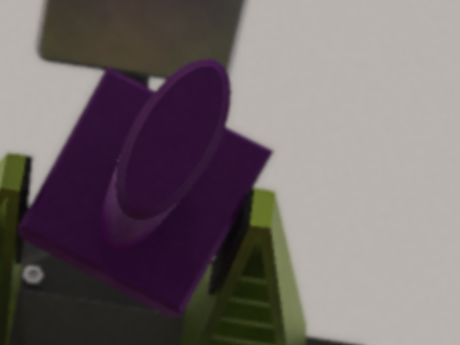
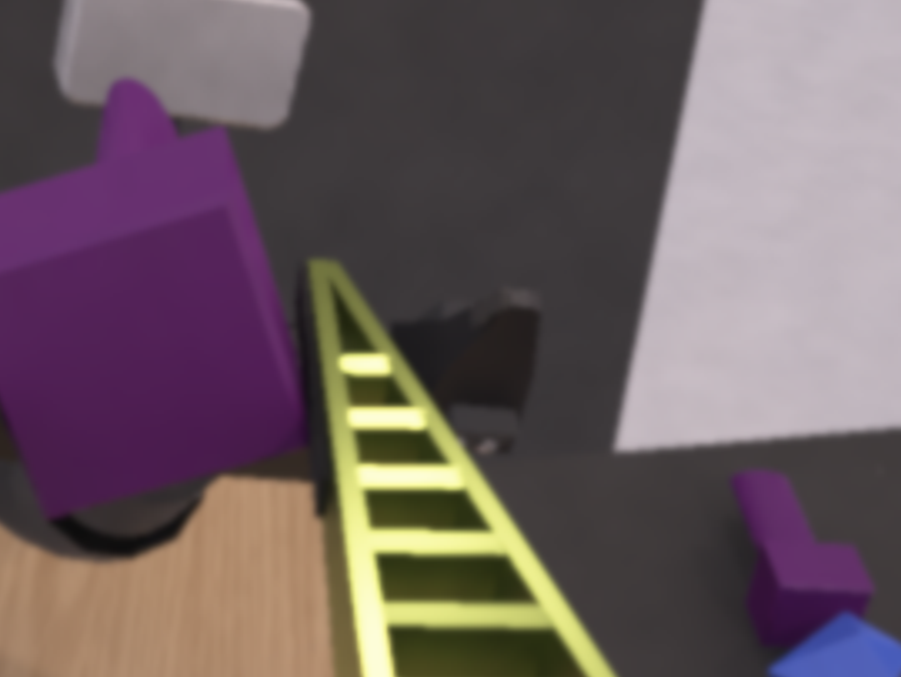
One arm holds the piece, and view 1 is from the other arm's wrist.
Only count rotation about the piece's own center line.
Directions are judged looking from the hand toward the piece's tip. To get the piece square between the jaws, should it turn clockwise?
Yes
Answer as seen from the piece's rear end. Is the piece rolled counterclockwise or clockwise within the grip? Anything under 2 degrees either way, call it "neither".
Counterclockwise
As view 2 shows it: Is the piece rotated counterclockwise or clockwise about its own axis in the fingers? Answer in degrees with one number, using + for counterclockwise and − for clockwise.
19
